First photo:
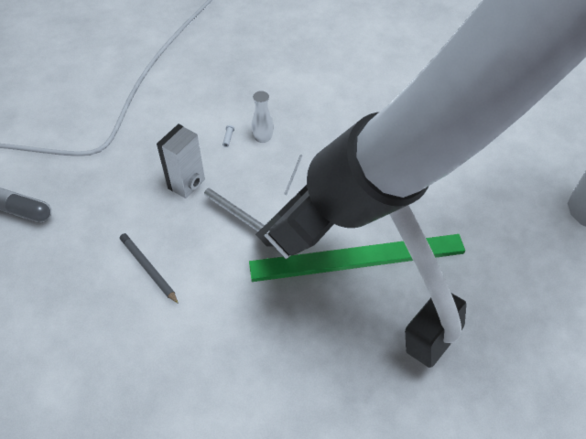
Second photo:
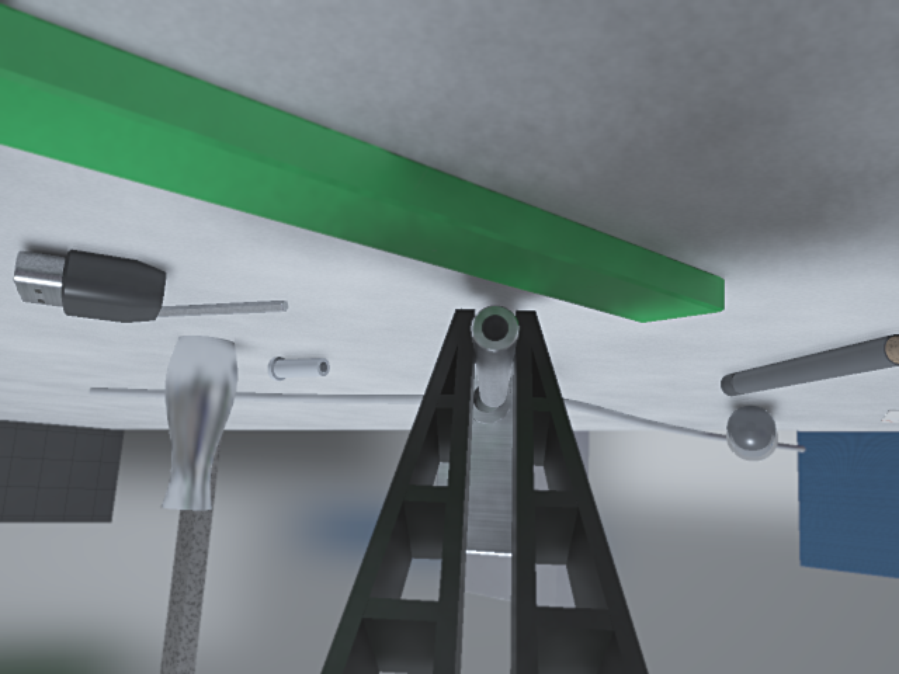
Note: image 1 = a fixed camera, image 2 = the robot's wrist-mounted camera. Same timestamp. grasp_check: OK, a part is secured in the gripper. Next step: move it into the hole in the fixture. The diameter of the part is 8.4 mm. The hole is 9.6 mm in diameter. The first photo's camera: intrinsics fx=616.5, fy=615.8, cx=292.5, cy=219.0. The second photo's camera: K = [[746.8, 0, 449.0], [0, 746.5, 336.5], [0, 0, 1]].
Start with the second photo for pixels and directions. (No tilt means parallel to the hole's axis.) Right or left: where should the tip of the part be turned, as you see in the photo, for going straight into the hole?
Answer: right

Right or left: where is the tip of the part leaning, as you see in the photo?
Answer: left

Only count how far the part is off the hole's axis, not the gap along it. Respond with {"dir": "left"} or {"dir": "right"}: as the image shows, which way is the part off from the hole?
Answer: {"dir": "right"}

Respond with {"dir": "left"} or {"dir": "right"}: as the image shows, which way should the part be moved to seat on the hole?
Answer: {"dir": "left"}

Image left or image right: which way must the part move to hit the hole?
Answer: Image left
